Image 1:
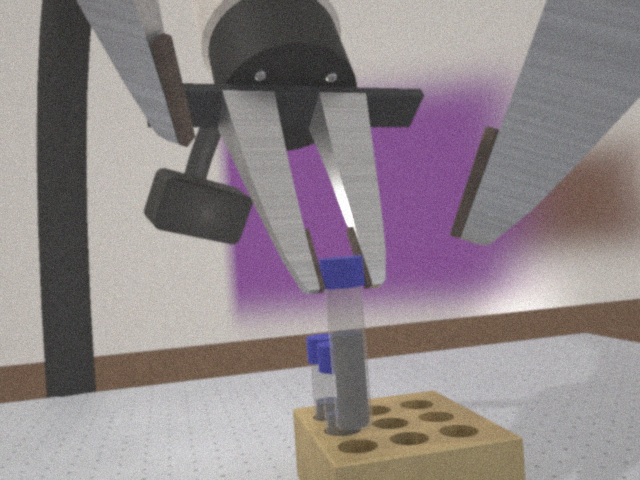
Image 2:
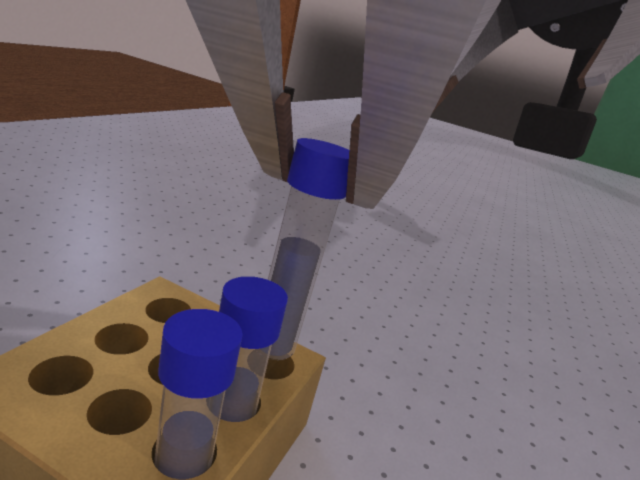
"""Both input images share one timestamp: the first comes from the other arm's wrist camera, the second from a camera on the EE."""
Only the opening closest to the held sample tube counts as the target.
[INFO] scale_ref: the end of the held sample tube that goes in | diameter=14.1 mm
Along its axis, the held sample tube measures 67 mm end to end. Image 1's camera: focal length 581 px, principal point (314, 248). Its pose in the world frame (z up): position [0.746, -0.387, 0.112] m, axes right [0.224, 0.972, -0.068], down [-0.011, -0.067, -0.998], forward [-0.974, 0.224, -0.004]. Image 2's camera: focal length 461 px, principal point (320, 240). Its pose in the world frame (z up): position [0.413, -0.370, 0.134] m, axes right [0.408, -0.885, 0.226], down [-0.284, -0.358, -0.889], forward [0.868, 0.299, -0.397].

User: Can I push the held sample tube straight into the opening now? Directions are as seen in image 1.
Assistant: No. Shift the held sample tube 1.5 mm toward the camera. Then guide it straight in.
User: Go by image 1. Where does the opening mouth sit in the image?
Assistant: (357, 446)
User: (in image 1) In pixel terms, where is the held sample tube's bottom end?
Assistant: (354, 425)
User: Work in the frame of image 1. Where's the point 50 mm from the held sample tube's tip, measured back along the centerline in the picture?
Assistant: (344, 299)
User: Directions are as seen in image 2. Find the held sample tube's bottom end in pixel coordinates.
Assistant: (273, 347)
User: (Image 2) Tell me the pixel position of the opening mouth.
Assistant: (271, 362)
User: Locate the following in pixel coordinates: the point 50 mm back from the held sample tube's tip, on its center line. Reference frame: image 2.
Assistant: (312, 205)
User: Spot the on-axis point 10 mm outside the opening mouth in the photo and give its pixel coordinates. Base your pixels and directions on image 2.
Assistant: (276, 338)
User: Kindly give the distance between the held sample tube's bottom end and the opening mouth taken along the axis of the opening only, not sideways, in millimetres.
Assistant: 7.5 mm
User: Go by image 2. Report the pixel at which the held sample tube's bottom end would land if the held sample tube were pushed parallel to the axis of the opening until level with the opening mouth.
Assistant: (269, 365)
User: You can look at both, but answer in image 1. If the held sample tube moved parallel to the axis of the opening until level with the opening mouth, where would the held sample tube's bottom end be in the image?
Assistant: (356, 444)
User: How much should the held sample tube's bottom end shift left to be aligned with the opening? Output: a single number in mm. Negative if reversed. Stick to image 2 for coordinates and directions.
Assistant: -0.4
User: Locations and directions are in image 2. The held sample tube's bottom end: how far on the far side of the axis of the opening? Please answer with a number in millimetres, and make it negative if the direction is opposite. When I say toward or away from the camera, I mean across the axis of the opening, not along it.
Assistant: -1.5
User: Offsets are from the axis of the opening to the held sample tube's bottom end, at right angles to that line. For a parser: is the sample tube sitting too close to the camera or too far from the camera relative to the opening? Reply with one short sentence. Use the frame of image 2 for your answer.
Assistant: It is too close to the camera.
